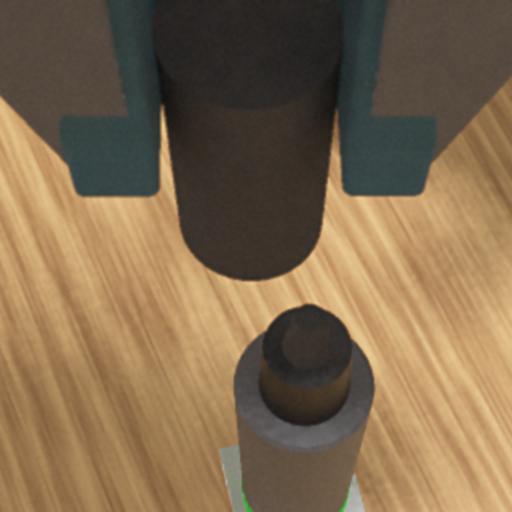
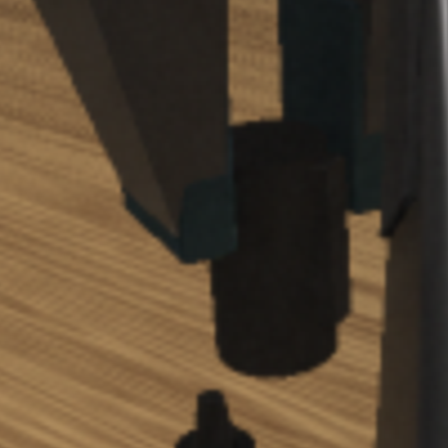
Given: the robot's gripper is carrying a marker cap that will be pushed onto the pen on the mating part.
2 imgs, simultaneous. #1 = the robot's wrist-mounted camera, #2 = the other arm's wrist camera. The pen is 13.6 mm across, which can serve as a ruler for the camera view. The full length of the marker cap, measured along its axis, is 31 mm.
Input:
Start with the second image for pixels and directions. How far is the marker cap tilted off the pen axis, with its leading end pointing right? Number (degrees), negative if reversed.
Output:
1

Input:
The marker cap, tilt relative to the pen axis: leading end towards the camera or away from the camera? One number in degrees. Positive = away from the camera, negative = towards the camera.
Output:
0

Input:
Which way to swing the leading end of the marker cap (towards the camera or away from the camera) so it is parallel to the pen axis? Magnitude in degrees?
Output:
0 degrees

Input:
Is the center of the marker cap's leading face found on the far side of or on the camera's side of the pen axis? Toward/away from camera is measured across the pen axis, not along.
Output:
Camera's side

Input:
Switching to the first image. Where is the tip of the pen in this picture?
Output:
(310, 317)

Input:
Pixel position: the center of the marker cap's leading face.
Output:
(251, 218)

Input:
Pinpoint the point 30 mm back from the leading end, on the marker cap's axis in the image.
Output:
(248, 38)

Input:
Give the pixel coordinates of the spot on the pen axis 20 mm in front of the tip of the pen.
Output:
(317, 235)

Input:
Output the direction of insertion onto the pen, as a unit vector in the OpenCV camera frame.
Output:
[-0.05, 0.29, 0.96]

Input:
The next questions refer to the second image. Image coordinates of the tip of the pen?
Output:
(210, 396)

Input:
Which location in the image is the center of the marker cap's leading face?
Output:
(277, 348)

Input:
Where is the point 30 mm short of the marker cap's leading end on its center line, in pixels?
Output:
(263, 151)

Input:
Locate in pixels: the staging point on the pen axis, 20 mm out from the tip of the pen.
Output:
(201, 275)

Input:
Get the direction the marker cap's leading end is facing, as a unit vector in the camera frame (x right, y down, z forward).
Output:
[0.09, 0.93, 0.36]

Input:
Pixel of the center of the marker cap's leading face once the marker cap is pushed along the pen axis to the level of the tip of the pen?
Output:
(280, 407)

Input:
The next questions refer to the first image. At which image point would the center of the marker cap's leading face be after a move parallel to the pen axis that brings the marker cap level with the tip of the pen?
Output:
(252, 259)
